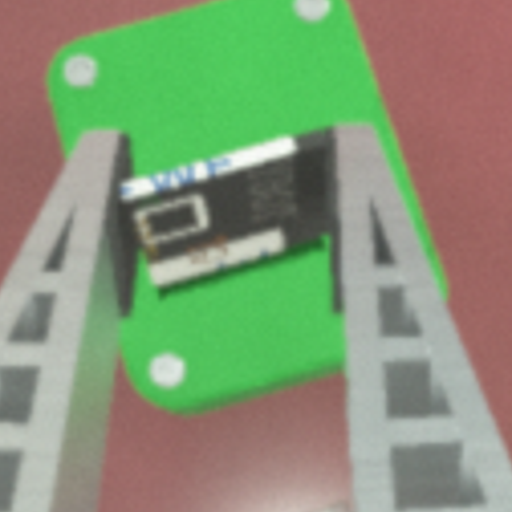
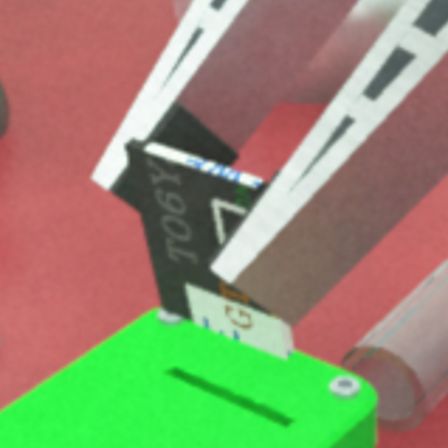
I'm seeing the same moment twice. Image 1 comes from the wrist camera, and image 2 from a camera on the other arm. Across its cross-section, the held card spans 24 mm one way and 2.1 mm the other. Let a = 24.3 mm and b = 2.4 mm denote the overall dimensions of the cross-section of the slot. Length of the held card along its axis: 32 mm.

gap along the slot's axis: 12.0 mm
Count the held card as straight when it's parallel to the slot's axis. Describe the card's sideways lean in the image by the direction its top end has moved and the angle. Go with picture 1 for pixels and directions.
Left, 2°
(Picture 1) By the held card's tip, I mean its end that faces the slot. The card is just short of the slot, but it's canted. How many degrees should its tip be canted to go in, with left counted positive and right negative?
+2°
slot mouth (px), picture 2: (228, 394)
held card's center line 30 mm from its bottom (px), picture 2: (194, 172)
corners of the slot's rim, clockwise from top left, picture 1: (155, 282), (322, 233), (327, 249), (160, 298)
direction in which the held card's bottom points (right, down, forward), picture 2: [0.11, 0.77, 0.63]
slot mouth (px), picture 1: (241, 266)
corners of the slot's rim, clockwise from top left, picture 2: (164, 371), (173, 364), (296, 418), (286, 426)
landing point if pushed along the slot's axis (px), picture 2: (228, 394)
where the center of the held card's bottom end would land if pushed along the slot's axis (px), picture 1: (242, 266)
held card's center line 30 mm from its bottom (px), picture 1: (224, 170)
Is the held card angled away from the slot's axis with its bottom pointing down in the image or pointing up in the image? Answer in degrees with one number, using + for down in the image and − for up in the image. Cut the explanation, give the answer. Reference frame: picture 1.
10
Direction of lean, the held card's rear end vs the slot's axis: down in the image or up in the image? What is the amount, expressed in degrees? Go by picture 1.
up, 10 deg
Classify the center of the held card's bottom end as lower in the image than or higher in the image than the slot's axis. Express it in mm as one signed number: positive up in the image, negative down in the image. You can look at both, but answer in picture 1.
0.0
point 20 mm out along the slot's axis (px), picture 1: (237, 244)
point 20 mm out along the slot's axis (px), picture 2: (225, 287)
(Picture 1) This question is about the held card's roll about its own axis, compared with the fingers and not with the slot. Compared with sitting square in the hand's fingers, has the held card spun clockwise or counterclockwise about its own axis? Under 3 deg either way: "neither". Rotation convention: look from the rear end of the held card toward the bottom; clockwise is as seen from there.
counterclockwise
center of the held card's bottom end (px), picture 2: (226, 331)
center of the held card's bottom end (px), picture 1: (240, 254)
